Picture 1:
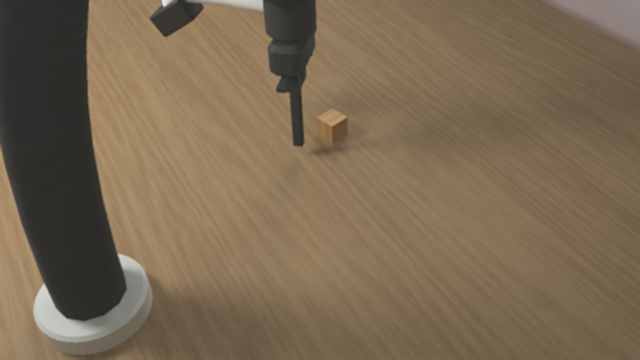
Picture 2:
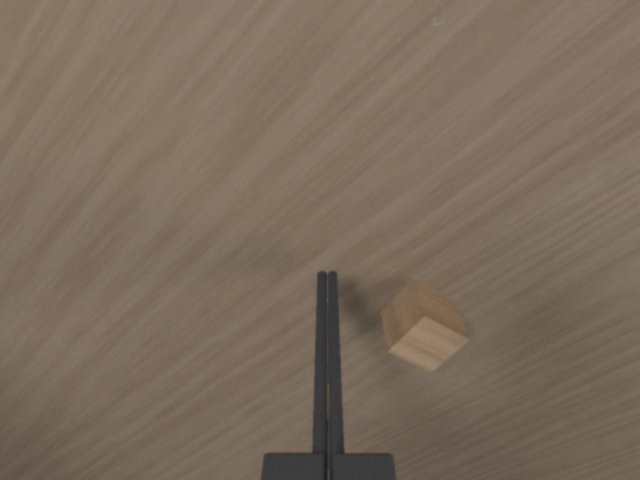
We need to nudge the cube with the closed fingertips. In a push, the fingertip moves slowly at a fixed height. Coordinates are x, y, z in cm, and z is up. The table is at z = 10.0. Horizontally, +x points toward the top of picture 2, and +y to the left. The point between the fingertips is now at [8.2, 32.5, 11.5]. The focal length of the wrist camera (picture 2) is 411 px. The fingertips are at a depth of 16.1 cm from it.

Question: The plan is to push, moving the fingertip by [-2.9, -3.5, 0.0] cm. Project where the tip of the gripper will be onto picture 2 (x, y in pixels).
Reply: [408, 334]

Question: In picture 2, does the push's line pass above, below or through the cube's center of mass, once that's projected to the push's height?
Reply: Below it

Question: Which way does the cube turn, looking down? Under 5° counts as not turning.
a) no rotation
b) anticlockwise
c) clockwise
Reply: b

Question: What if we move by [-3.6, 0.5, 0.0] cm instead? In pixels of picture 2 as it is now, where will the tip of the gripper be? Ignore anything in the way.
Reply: [316, 345]

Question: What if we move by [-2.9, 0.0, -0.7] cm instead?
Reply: [326, 322]

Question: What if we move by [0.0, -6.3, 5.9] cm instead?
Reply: [561, 422]

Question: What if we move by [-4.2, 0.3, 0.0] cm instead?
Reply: [320, 356]

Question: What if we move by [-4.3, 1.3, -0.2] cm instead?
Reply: [298, 352]
